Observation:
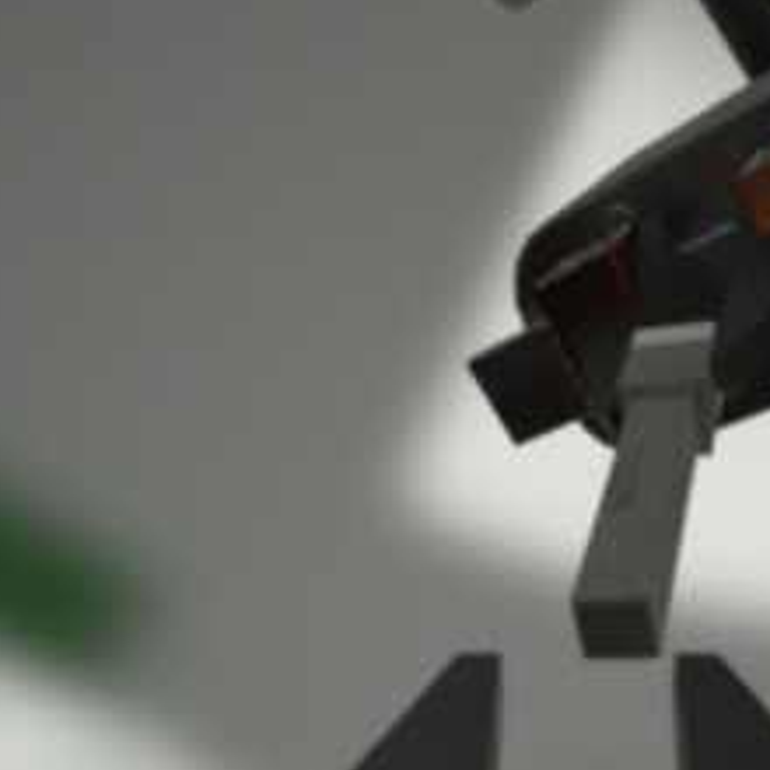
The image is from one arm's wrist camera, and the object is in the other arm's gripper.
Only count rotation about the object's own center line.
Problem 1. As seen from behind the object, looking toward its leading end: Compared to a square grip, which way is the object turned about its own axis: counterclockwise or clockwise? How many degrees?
counterclockwise, 21 deg

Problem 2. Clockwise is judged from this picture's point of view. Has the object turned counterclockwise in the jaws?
no

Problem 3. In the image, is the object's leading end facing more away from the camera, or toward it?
toward
